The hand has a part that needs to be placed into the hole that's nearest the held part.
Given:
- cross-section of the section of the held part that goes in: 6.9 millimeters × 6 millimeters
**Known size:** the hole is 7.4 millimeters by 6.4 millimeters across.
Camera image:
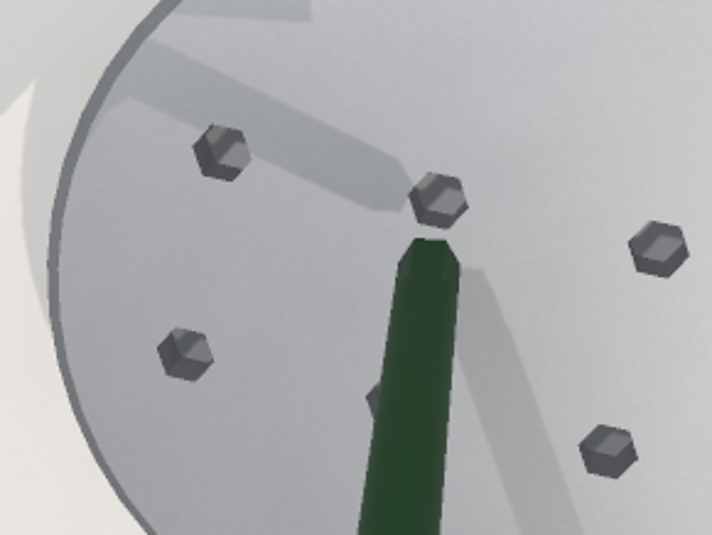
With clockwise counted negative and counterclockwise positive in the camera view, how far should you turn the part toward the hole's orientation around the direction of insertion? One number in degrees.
-10°
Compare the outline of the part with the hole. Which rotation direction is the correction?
Clockwise
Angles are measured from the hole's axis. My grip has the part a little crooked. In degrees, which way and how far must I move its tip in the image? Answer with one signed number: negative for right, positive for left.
-2°
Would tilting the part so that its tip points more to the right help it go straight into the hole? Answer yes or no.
yes
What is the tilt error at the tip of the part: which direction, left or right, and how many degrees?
Left, 2°
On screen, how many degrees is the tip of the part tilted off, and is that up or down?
11°, up
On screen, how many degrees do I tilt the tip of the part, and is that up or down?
11°, down
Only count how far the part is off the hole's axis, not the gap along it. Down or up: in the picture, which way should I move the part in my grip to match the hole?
up
